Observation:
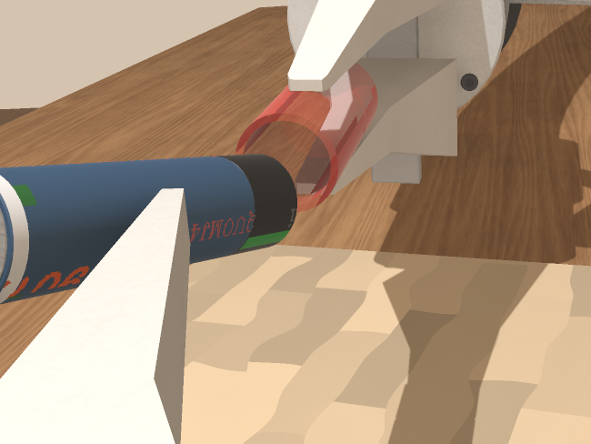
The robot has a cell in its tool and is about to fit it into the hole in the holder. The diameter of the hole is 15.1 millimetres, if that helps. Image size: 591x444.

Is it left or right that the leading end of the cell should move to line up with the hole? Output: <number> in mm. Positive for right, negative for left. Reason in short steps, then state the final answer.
Tip at [259, 200], hole at [286, 163]
Gap along the axis ≈ 13.4 mm
Pushed straight in, it lands at [283, 168]
Its miss has a component of 2.8 px left
Scale that way ≈ 5.85 px/mm
Offset = 2.8 / 5.85 = 0.5 mm
Final answer: 0.5
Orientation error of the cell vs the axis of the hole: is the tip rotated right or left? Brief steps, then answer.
Tip at [259, 200]
30 mm back along its center line: [110, 220]
If it were straight, that would be at [185, 301]
The difference has a component of 78.9 px left
At about 7.84 px/mm, that's 78.9 / 7.84 = 10.1 mm
Its back end leans asin(10.1 / 30) = 20° that way, so its tip points right
Final answer: Right
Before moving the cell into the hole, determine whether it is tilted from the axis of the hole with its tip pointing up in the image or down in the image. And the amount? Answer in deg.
Down, 16 degrees
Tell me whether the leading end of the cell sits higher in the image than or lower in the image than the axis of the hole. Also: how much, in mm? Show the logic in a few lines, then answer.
Tip at [259, 200], hole at [286, 163]
Gap along the axis ≈ 13.4 mm
Pushed straight in, it lands at [283, 168]
Its miss has a component of 4.7 px down in the image
Scale that way ≈ 5.62 px/mm
Offset = 4.7 / 5.62 = 0.8 mm
Final answer: Lower, 0.8 mm
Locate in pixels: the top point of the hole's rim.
[284, 120]
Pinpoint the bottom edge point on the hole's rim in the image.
[288, 205]
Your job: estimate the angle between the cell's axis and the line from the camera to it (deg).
37 degrees
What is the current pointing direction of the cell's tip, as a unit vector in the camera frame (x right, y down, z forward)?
[0.48, 0.00, 0.88]
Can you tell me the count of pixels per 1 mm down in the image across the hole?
5.6
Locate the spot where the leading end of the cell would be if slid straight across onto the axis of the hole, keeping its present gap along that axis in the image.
[262, 195]
